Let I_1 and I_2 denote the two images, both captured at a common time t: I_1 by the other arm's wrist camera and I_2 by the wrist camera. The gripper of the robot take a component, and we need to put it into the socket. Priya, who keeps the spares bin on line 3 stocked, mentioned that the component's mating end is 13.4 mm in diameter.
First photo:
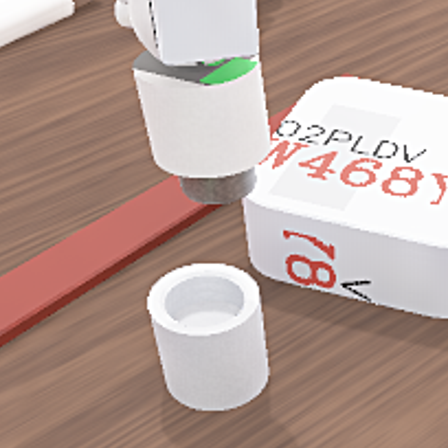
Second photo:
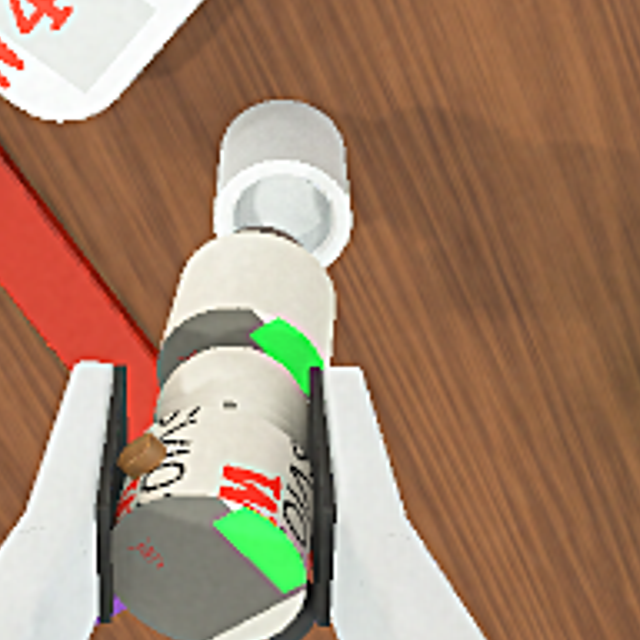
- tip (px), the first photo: (219, 186)
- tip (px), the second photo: (263, 266)
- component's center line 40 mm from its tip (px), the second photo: (219, 493)
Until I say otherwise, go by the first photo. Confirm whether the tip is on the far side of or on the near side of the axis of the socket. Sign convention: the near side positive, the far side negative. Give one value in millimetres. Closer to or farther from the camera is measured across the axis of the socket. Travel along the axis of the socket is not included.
-3.6
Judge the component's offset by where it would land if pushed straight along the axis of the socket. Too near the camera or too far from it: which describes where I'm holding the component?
Too far from it.
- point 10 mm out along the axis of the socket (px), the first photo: (196, 256)
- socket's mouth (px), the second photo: (282, 221)
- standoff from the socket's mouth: 22.0 mm
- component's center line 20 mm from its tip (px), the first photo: (199, 76)
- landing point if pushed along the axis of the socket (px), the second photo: (265, 183)
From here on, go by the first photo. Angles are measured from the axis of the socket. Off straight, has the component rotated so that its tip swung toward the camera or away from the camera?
Toward the camera
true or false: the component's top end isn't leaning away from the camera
false
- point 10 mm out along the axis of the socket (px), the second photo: (282, 257)
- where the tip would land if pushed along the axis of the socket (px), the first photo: (233, 282)
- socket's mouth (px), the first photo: (204, 297)
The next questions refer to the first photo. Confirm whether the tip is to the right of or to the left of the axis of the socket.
right
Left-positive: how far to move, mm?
6.0 mm
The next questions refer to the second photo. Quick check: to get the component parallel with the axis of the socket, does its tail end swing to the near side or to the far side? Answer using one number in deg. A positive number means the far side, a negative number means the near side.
-1
